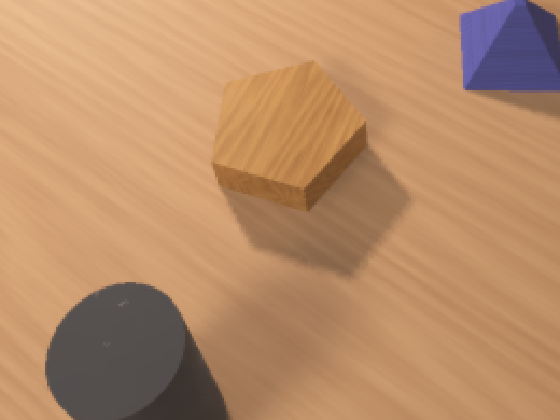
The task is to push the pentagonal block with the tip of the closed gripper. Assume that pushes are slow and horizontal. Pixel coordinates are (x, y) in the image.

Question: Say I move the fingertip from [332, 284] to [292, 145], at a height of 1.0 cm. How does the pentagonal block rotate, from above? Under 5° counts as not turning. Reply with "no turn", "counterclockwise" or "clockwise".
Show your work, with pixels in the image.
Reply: In the image, it goes mostly up.
The center of mass is at [286, 133].
The push's line passes through the center of mass.
Pushing up, through the center of mass, slides it with almost no turn.
Answer: no turn
